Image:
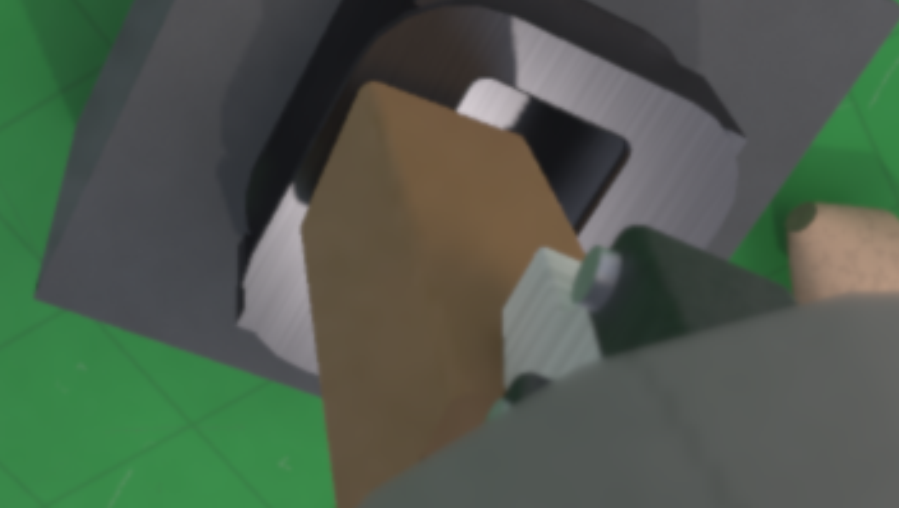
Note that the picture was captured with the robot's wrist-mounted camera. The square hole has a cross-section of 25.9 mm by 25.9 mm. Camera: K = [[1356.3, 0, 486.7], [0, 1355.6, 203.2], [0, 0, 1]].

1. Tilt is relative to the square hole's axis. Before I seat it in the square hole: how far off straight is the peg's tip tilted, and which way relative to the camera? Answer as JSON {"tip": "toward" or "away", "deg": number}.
{"tip": "away", "deg": 4}
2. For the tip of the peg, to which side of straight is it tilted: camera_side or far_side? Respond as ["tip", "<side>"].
["tip", "far_side"]
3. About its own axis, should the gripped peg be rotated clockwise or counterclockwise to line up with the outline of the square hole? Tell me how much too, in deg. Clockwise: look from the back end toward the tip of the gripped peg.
clockwise, 4°
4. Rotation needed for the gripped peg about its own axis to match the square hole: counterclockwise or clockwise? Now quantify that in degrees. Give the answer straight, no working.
clockwise, 4°
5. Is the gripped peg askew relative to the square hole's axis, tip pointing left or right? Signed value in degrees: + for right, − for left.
-3
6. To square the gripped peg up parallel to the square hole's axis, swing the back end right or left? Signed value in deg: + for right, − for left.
-3
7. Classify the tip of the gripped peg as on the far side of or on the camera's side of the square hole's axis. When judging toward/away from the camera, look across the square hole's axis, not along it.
camera's side
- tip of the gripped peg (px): (413, 187)
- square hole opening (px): (513, 183)
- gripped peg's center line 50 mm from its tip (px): (473, 377)
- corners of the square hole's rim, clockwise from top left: (479, 75), (633, 145), (544, 282), (393, 222)
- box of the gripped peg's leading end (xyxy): [295, 77, 530, 289]
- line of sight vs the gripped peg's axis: 25°
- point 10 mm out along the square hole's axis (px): (525, 218)
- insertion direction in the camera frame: [-0.15, -0.50, 0.86]
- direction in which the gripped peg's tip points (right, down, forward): [-0.18, -0.42, 0.89]
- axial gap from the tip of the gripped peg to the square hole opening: 0.0042 m
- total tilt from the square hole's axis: 5°
